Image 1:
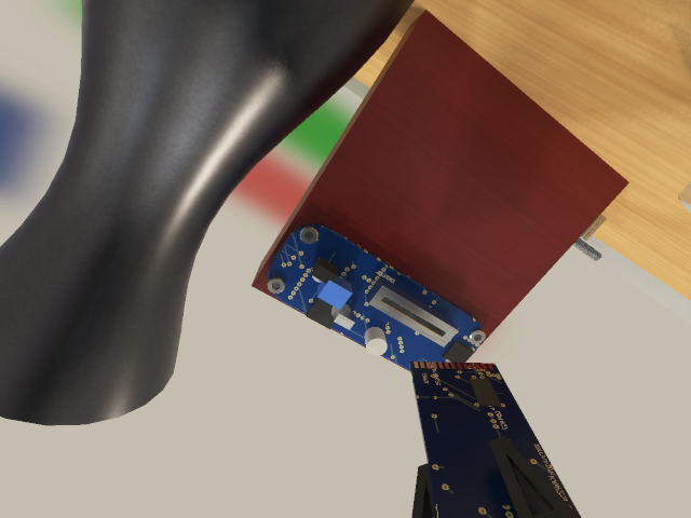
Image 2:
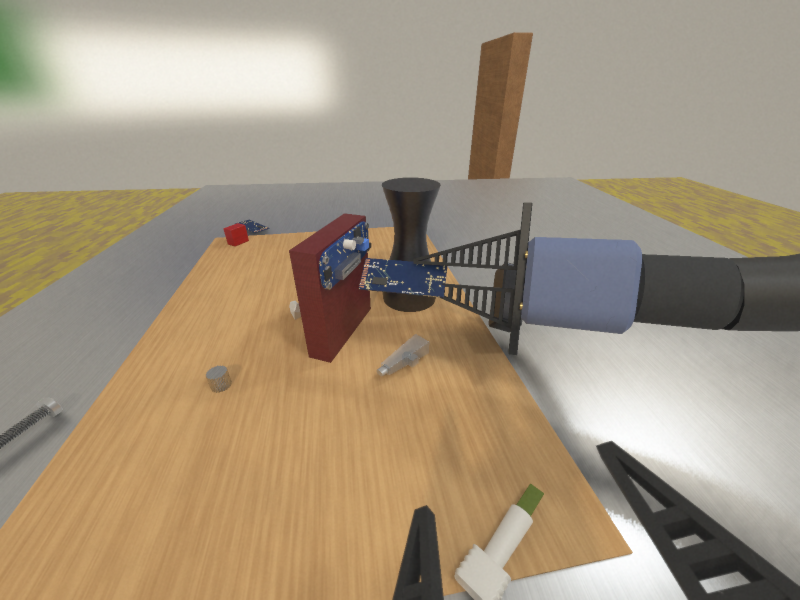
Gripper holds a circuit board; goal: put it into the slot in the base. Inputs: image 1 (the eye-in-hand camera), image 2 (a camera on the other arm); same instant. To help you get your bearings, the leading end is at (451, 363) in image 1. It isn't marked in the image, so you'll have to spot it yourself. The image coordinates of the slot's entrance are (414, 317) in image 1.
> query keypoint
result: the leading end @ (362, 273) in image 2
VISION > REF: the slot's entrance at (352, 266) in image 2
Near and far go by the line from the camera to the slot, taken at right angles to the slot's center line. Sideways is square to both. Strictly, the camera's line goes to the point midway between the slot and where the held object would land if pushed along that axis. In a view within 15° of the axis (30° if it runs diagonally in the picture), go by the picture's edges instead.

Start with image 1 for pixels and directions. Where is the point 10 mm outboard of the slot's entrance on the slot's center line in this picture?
(421, 332)
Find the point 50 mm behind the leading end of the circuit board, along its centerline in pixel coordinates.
(503, 503)
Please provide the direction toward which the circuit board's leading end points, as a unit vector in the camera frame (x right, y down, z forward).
[0.06, -0.31, 0.95]
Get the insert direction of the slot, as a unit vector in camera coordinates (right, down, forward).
[-0.05, -0.37, 0.93]
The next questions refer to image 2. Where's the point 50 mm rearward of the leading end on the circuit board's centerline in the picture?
(424, 278)
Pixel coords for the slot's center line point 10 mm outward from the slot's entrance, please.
(362, 267)
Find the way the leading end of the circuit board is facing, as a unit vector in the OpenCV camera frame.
[-0.98, -0.10, 0.18]
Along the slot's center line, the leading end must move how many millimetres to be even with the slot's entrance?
15.6 mm
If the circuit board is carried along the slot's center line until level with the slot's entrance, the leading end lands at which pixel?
(344, 270)
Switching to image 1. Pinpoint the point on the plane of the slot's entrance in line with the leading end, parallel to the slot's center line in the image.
(438, 337)
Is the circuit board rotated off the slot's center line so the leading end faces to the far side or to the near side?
Far side
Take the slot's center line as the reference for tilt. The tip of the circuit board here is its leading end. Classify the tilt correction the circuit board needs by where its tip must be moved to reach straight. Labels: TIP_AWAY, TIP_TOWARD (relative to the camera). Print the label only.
TIP_TOWARD
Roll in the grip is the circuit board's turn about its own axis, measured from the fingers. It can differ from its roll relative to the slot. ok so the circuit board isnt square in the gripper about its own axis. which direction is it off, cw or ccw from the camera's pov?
cw
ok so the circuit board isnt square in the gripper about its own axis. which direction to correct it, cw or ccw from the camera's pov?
ccw
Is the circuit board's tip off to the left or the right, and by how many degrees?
The right, 4°
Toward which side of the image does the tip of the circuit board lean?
Right
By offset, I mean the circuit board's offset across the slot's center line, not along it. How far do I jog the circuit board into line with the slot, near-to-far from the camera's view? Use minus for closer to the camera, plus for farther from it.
-12.3 mm
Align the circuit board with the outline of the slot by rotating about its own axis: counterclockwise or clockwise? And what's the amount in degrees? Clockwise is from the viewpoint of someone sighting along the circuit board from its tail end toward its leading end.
Clockwise, 34°
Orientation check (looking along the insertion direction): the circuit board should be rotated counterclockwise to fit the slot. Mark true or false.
False
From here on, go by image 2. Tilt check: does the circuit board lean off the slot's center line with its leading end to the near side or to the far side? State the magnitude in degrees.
Near side, 6°
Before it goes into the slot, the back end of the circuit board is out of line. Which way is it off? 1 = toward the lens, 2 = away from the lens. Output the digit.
2
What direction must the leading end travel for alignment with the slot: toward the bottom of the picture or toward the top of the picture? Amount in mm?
Up, 4.6 mm
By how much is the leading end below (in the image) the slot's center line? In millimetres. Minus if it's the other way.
4.6
